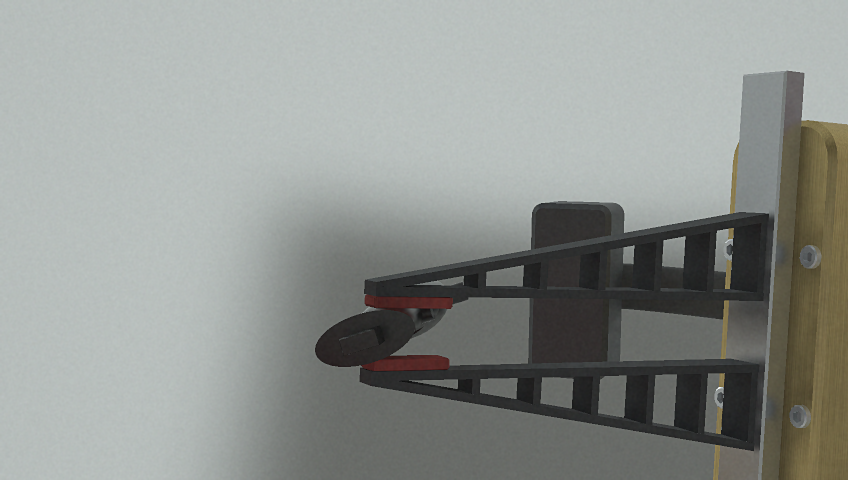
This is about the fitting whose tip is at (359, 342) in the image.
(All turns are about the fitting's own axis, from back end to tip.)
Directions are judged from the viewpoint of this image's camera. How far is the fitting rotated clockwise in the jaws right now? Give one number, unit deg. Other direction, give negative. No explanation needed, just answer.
-21
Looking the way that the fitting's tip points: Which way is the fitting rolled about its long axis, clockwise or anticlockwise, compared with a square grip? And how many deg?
21° clockwise
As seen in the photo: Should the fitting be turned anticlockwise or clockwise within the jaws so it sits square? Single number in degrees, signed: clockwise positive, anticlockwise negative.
21
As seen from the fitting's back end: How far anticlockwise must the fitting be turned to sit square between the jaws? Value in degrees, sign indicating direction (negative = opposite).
21
